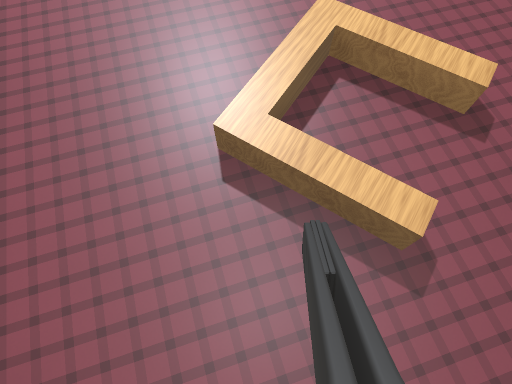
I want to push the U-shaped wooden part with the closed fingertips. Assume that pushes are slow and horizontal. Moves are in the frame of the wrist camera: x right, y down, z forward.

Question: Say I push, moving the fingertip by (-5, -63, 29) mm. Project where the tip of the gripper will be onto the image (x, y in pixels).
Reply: (292, 97)

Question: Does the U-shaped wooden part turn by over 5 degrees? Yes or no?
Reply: Yes
